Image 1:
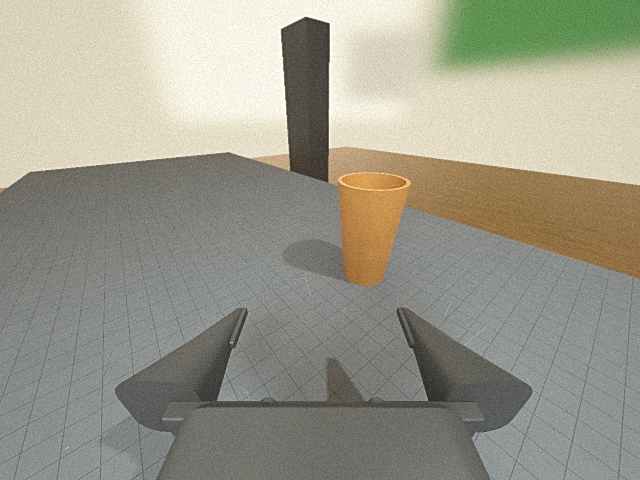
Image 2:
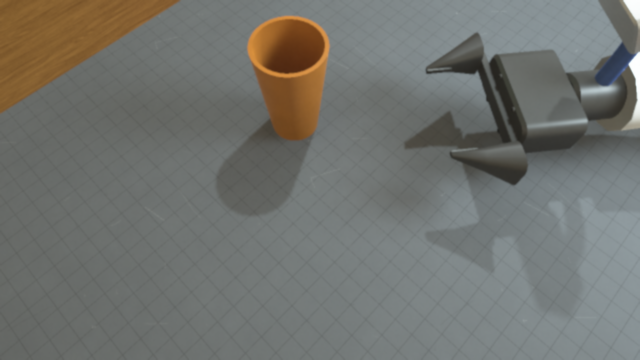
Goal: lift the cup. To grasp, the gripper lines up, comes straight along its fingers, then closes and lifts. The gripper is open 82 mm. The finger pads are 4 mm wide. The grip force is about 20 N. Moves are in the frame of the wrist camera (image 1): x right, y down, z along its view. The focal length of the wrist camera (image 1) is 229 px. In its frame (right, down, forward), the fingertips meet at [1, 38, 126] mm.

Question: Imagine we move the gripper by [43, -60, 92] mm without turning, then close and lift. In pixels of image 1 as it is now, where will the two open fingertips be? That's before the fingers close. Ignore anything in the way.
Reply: [323, 217] and [409, 217]

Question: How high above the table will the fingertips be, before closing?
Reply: 74 mm

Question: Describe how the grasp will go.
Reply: It's held firmly, and lifts cleanly.
